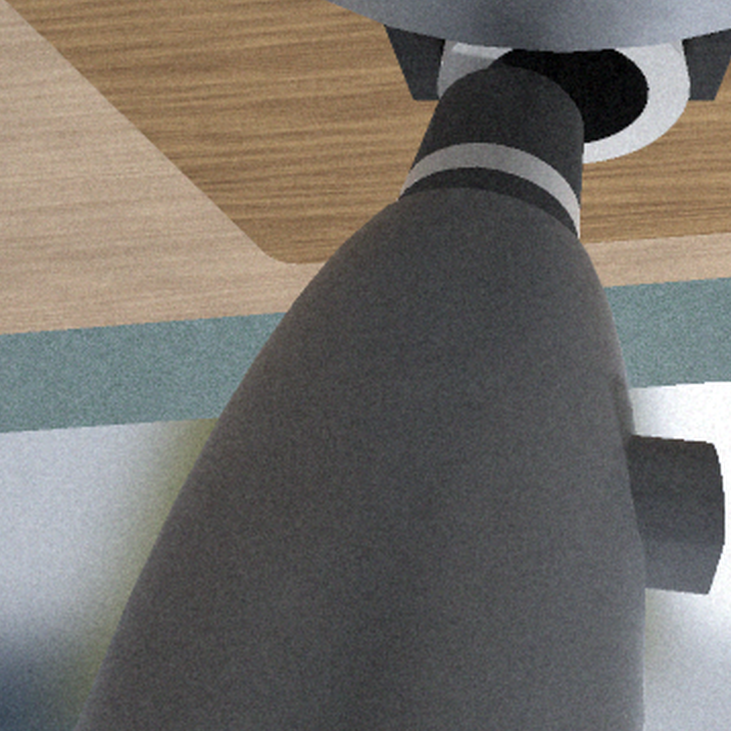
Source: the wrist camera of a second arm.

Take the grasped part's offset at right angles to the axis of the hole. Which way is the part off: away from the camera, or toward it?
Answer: away
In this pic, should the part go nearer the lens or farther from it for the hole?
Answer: Nearer
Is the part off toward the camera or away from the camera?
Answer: away from the camera
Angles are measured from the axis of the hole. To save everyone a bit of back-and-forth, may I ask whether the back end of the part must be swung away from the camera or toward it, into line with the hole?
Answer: Away
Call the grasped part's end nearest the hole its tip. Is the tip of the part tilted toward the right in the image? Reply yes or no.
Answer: yes
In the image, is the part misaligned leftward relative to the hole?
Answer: Yes
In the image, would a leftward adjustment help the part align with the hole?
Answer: No
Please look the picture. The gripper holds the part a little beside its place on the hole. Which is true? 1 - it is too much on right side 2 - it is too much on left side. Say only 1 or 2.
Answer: 2
